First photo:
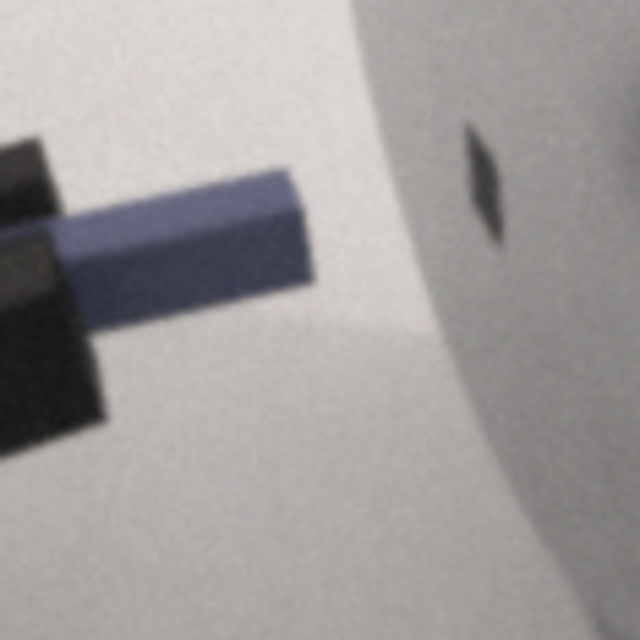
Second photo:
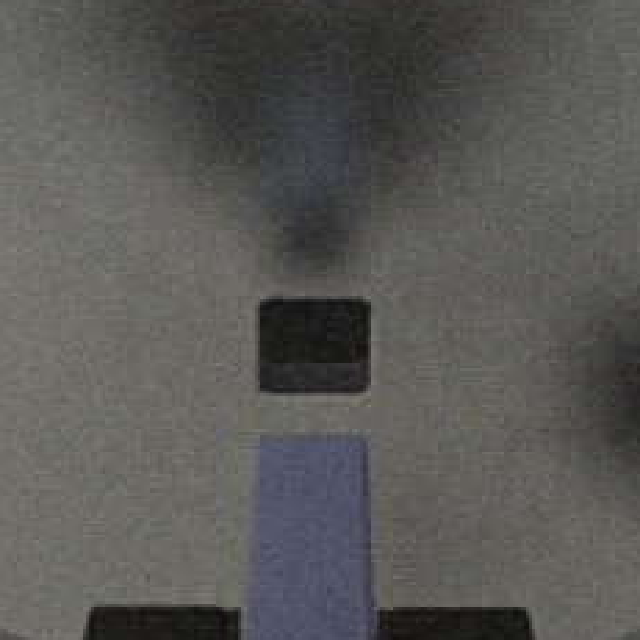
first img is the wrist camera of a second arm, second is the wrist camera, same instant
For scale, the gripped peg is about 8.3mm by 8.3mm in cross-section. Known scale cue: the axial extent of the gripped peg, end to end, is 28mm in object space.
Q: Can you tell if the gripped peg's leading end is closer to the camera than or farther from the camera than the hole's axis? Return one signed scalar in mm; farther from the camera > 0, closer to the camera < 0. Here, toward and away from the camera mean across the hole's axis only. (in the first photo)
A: 0.1
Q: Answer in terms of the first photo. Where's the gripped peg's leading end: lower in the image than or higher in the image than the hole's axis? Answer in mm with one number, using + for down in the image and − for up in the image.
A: -0.4
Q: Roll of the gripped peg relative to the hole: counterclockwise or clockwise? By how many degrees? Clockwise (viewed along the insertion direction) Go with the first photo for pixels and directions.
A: 0 degrees
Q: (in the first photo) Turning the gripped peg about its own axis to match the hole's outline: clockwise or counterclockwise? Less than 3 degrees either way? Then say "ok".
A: ok
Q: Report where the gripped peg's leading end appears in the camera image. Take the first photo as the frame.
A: (301, 224)
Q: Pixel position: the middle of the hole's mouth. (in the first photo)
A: (483, 187)
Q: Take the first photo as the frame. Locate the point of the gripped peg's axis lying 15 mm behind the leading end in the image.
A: (139, 261)
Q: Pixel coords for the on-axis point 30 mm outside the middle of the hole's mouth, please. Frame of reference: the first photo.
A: (165, 260)
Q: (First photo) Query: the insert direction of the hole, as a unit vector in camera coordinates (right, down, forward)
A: [0.94, -0.21, 0.27]
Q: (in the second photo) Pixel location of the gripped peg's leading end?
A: (311, 480)
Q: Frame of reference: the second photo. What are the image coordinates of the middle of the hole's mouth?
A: (315, 349)
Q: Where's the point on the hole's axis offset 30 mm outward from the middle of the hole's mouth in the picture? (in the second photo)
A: (315, 604)
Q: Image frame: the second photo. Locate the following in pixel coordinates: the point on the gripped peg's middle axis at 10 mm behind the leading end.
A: (310, 573)
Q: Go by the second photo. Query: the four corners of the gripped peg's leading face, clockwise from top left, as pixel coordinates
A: (255, 433), (367, 434), (366, 526), (256, 525)
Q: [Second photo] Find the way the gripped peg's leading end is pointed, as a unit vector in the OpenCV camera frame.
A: [0.01, -0.34, 0.94]
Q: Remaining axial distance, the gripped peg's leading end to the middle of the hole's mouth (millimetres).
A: 17.3 mm
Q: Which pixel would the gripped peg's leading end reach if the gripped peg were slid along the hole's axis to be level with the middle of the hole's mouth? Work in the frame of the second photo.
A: (311, 346)
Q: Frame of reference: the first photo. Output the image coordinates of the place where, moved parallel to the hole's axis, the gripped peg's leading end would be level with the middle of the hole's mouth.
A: (482, 183)
